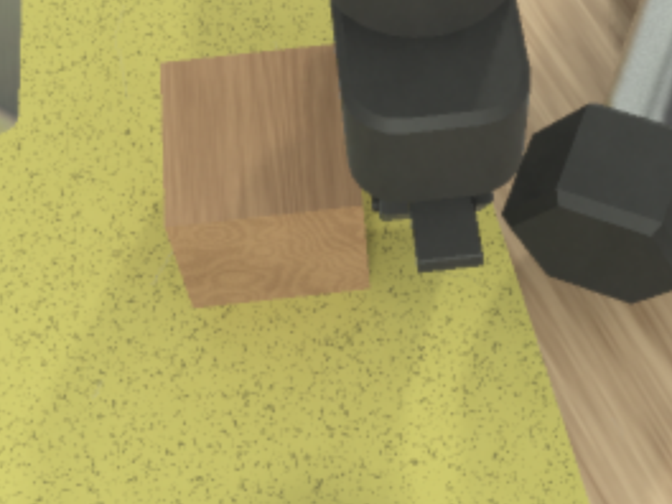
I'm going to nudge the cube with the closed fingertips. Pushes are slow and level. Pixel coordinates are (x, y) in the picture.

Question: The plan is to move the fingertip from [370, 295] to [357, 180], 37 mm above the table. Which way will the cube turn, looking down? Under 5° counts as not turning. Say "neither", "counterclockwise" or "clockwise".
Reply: counterclockwise
